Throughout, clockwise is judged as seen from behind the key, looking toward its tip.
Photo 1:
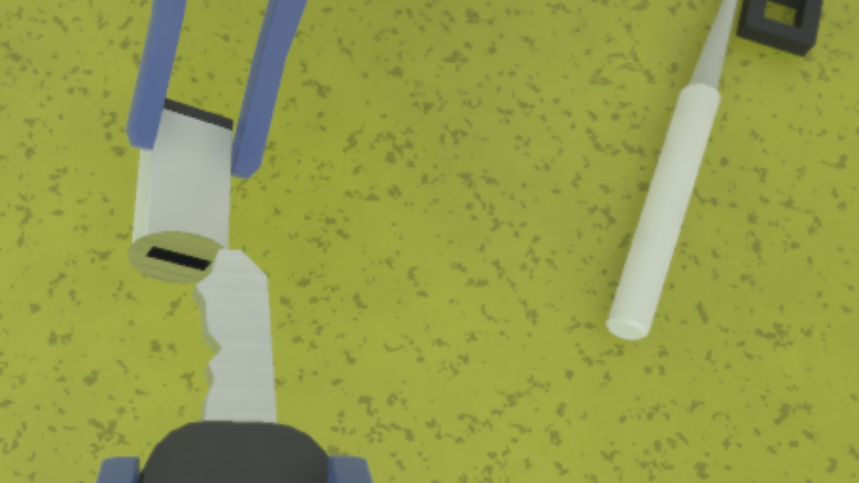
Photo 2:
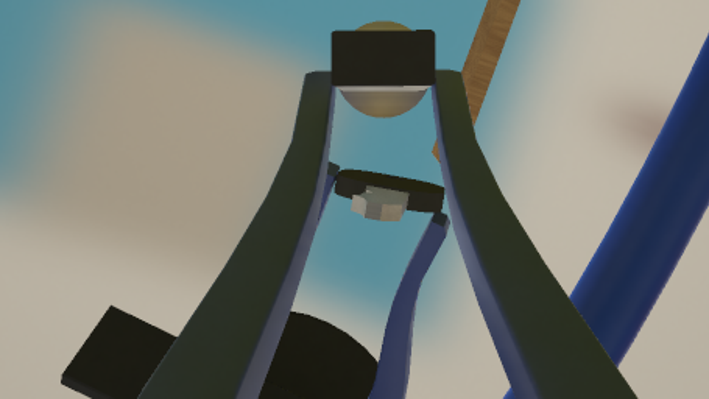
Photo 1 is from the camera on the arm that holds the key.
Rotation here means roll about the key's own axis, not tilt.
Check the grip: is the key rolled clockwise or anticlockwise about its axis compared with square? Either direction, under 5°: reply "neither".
Clockwise
